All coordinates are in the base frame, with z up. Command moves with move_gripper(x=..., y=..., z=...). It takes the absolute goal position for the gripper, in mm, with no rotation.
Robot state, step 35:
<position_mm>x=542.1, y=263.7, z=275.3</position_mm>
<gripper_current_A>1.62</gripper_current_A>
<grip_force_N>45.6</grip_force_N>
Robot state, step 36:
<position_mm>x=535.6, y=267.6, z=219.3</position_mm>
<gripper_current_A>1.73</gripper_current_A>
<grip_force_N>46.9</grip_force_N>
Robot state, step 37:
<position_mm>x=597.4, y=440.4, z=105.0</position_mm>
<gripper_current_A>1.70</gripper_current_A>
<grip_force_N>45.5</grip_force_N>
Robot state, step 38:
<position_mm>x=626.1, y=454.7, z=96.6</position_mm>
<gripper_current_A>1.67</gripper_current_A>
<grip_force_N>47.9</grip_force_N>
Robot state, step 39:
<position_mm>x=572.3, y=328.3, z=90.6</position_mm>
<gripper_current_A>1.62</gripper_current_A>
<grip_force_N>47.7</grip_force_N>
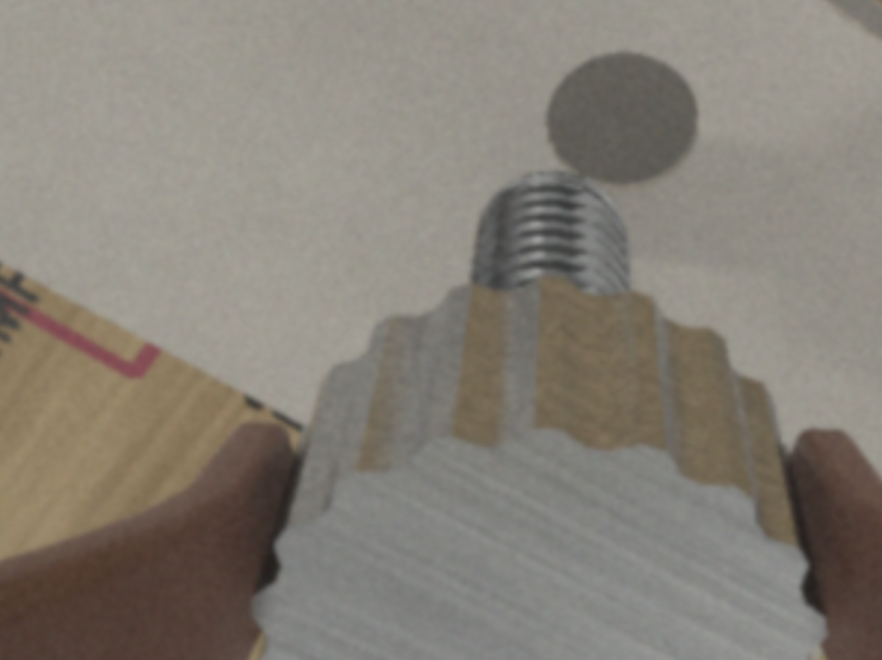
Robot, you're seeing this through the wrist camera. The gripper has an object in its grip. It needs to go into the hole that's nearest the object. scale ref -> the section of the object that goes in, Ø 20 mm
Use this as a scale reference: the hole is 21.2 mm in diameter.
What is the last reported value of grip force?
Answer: 47.7 N
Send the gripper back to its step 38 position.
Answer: move_gripper(x=626.1, y=454.7, z=96.6)
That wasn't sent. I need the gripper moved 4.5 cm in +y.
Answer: move_gripper(x=572.3, y=373.3, z=90.6)
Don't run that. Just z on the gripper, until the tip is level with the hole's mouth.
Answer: move_gripper(x=572.3, y=328.3, z=78.3)
